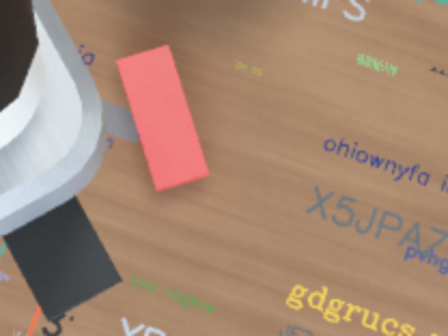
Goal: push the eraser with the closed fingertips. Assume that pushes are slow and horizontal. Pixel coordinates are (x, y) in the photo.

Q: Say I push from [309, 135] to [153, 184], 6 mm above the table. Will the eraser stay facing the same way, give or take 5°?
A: No.
